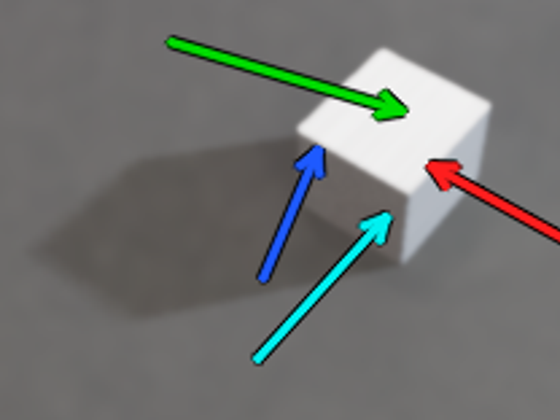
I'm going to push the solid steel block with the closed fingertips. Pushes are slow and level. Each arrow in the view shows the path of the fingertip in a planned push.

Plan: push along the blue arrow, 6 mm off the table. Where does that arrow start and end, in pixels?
From (263, 278) to (317, 150)

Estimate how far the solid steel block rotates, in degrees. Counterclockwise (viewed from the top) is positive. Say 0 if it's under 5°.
-32
